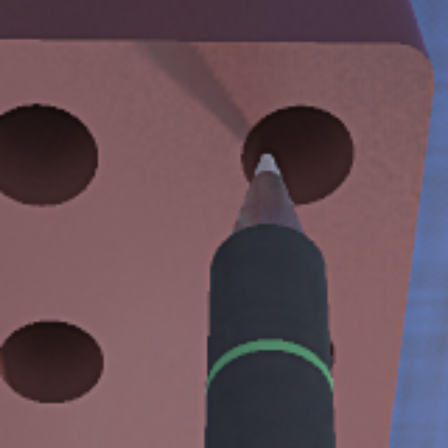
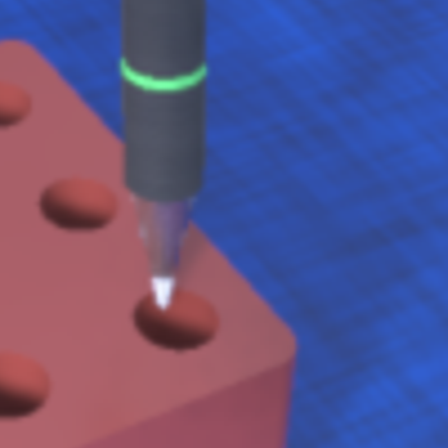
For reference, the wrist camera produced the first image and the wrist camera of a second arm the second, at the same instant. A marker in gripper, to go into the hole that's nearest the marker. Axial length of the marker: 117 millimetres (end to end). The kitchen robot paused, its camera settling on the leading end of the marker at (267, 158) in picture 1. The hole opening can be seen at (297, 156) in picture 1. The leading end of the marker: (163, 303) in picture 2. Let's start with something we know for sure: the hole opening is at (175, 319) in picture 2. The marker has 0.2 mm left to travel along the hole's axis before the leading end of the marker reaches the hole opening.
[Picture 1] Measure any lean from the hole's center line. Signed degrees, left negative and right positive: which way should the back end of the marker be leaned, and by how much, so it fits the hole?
+5°
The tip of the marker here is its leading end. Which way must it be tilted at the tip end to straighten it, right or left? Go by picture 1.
left
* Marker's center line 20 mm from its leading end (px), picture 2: (163, 187)
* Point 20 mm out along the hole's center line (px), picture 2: (183, 210)
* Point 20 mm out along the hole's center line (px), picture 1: (319, 262)
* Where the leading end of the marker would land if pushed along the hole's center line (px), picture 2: (163, 304)
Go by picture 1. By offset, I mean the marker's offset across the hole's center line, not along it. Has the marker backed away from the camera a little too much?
No
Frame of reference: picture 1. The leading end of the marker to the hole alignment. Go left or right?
Right
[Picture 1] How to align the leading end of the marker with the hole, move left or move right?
Right
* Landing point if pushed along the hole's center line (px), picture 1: (266, 157)
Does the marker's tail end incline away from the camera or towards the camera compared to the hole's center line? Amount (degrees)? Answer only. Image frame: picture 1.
1° towards
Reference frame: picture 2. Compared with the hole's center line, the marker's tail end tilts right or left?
Left
